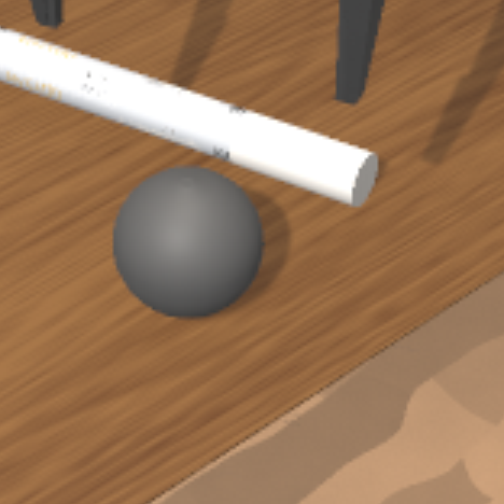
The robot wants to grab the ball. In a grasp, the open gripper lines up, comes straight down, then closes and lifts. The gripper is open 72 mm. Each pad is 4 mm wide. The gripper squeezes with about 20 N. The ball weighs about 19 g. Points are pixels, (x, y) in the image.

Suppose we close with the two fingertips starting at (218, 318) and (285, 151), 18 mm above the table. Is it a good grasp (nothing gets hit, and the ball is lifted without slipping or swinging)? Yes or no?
No
